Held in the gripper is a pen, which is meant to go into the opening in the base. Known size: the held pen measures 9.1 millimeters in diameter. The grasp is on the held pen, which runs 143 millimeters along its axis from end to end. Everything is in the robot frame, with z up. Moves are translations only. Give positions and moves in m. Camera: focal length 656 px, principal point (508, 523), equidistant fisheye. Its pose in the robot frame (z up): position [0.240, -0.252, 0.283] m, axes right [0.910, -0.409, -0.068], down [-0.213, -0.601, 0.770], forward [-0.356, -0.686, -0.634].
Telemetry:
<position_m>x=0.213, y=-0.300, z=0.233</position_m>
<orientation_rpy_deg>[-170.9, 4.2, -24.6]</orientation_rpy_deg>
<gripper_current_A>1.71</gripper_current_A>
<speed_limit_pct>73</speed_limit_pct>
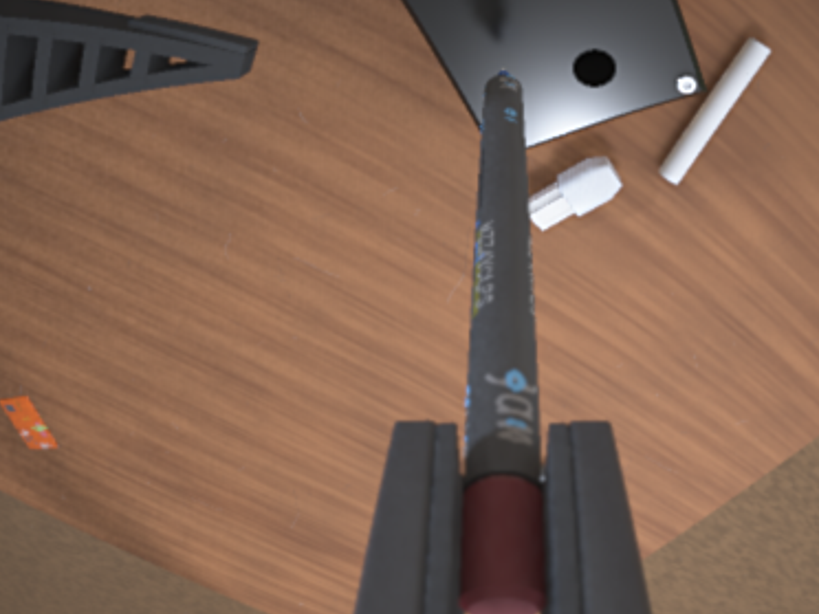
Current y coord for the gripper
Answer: -0.300 m
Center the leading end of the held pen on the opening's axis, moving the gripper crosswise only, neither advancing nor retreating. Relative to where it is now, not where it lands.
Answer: x=0.021, y=-0.012, z=-0.002
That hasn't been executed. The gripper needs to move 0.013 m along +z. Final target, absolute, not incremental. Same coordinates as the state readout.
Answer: x=0.213, y=-0.300, z=0.246
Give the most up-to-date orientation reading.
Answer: [-170.9, 4.2, -24.6]
